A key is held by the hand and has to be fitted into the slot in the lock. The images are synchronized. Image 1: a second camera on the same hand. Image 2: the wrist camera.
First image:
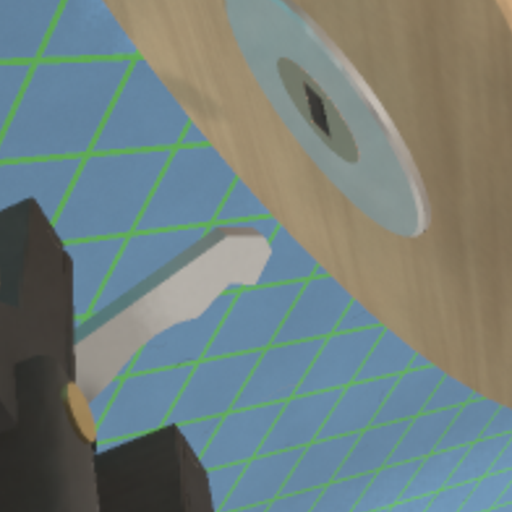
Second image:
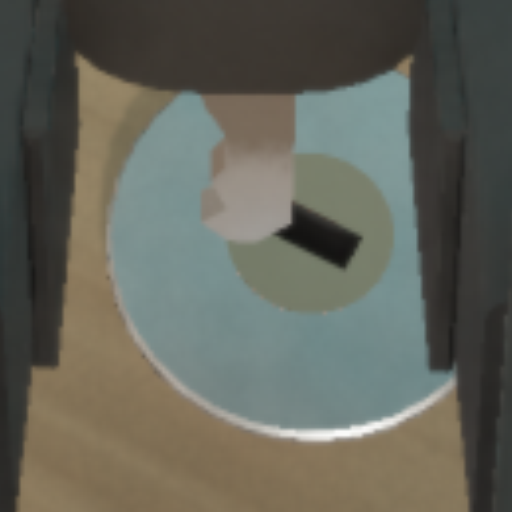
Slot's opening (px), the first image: [317, 110]
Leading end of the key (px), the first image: [262, 238]
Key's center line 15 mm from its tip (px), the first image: [134, 330]
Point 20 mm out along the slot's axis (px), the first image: [151, 227]
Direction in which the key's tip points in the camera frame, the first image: [0.82, -0.56, 0.13]
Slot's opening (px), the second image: [310, 231]
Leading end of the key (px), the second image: [243, 225]
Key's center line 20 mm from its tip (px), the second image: [243, 90]
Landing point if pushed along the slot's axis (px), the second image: [243, 296]
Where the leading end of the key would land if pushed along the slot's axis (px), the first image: [364, 166]
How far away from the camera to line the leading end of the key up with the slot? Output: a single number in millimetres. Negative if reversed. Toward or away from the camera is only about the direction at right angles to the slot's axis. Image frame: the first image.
2
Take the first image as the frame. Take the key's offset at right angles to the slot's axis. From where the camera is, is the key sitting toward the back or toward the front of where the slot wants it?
front
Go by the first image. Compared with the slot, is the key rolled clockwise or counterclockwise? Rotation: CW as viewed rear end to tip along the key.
Counterclockwise
